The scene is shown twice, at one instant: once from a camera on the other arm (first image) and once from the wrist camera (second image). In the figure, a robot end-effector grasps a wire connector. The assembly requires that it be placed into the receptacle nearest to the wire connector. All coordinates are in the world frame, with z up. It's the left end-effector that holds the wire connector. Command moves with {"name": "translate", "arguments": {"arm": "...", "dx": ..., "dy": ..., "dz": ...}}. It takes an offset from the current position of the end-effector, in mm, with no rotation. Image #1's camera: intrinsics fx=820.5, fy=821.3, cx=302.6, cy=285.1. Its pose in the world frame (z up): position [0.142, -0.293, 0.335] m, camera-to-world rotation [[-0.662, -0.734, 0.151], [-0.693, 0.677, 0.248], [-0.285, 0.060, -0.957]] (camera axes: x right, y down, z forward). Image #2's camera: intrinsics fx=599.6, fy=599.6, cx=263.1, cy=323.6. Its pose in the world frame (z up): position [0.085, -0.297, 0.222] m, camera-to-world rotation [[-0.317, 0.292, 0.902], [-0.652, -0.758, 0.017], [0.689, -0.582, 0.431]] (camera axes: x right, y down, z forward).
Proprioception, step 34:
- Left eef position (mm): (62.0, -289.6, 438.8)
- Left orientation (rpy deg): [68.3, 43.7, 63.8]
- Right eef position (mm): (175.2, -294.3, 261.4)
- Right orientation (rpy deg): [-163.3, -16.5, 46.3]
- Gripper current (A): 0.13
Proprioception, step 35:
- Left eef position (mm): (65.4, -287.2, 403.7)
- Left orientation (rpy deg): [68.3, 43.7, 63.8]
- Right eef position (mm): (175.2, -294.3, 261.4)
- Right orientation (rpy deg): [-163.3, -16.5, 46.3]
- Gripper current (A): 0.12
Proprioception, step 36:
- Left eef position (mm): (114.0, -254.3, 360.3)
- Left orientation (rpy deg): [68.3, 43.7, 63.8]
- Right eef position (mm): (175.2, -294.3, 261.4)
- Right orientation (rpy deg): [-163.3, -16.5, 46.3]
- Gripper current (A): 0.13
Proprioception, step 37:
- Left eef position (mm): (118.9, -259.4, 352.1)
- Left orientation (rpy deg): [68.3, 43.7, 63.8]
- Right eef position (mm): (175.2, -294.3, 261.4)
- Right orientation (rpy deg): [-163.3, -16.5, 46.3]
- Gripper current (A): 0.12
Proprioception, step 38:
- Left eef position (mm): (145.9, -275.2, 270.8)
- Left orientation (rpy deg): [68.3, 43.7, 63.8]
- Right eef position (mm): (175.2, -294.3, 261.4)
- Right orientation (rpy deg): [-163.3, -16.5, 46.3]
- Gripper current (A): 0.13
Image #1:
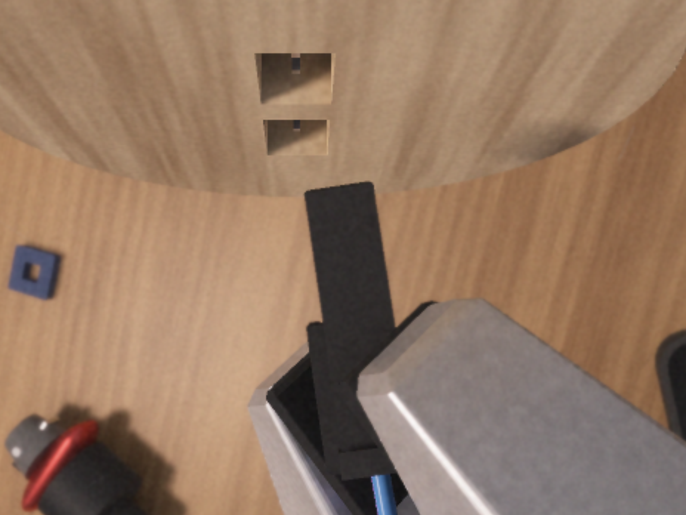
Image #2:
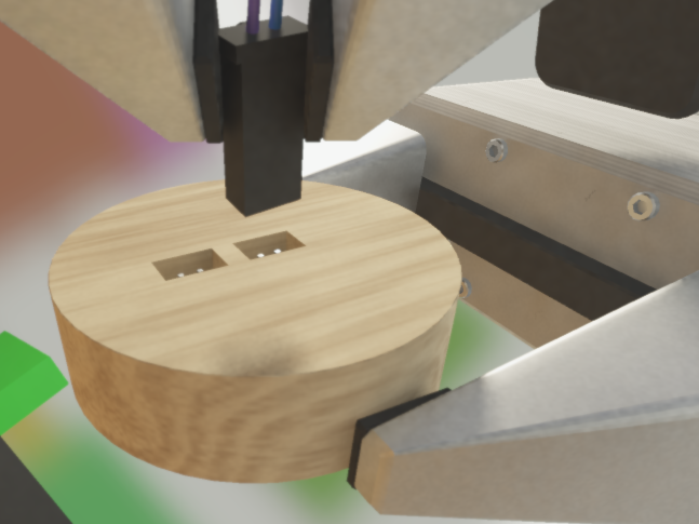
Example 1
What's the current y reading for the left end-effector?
-275.2
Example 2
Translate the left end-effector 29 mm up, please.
{"name": "translate", "arguments": {"arm": "left", "dx": 0.0, "dy": 0.0, "dz": 29.0}}
